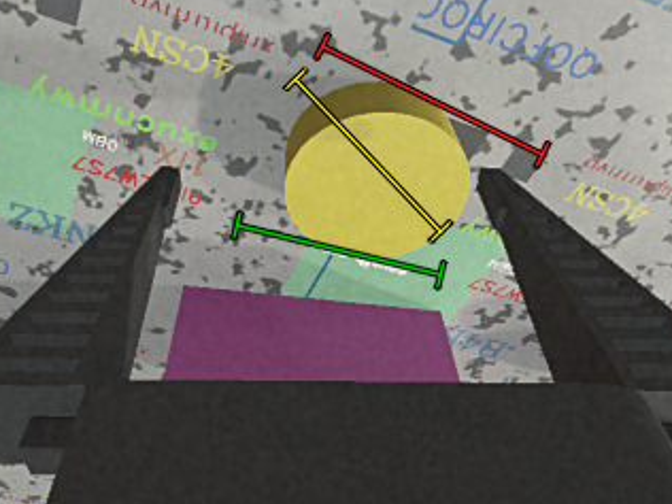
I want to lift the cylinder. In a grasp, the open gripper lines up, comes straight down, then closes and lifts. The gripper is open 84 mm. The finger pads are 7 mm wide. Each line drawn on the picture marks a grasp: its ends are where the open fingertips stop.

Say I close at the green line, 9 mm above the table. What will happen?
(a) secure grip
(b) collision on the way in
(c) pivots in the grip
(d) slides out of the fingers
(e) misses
e
